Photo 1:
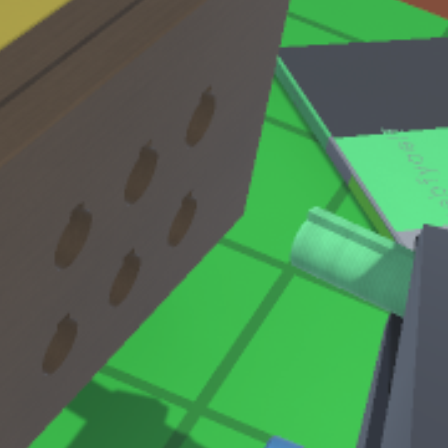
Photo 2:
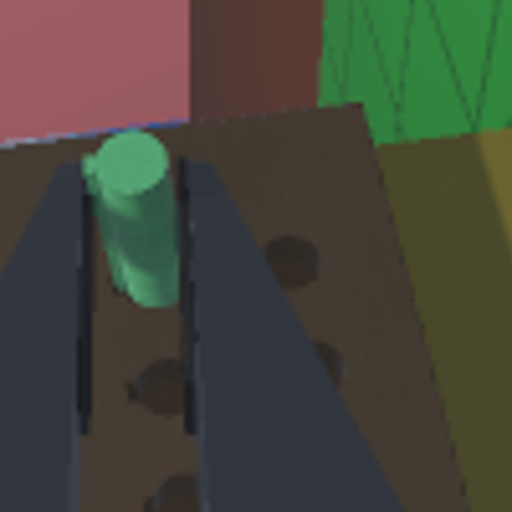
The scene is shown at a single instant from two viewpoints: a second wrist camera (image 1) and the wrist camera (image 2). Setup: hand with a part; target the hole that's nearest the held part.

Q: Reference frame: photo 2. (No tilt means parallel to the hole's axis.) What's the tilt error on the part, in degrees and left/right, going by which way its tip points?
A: 5° right
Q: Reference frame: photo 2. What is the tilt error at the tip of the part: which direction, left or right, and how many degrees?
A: Right, 5°
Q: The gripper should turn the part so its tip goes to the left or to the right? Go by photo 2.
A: So the tip goes to the left.
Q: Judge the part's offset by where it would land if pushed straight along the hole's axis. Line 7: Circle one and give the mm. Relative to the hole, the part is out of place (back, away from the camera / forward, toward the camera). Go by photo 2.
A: Back, away from the camera, 1.5 mm
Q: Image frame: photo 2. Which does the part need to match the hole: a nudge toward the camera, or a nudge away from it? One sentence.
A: It needs a nudge toward the camera.
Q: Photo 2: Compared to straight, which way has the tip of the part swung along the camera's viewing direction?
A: Away from the camera
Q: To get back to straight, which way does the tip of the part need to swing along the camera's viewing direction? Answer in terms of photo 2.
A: Toward the camera
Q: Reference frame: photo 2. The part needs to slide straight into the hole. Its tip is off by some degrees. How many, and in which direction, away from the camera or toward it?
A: 7 degrees, away from the camera.
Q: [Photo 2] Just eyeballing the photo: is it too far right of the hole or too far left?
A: It's too far left.
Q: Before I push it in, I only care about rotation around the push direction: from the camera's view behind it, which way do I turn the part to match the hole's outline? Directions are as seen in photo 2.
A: Counterclockwise
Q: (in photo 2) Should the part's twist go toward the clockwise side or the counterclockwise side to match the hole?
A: counterclockwise
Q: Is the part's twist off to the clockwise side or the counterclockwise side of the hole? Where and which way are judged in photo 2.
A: clockwise
